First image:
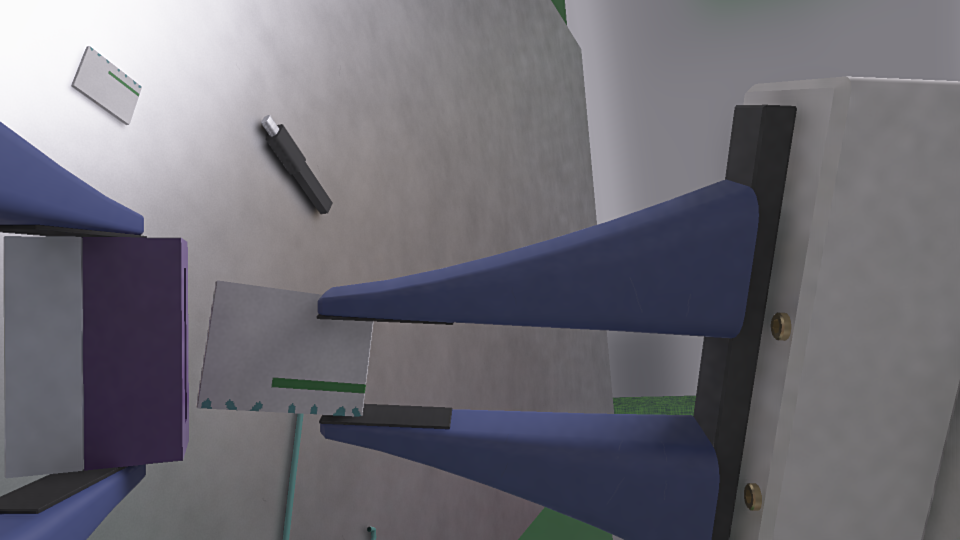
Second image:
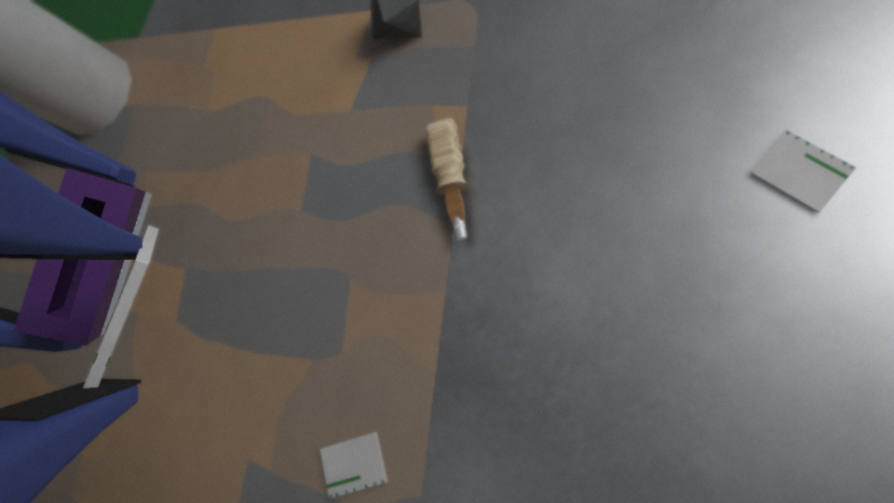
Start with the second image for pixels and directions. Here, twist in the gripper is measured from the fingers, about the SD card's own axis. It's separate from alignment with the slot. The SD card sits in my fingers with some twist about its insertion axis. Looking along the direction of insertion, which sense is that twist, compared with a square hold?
Clockwise
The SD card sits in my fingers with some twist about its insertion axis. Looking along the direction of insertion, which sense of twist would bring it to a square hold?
Counterclockwise
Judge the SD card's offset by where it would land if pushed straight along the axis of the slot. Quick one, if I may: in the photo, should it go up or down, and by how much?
Up, 4 mm
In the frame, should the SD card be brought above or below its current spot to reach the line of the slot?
Above
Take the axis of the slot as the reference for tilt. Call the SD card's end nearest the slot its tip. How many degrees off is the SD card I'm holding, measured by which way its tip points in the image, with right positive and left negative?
-4°
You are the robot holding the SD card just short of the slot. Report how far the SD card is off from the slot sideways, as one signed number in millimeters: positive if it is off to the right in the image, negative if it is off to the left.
+11 mm
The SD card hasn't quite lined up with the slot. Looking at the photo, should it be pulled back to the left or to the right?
It should be pulled back to the left.
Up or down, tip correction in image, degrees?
Down 11°
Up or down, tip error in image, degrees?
Up 11°
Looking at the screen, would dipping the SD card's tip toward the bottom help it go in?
Yes
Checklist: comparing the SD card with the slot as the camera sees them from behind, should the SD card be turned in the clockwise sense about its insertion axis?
No
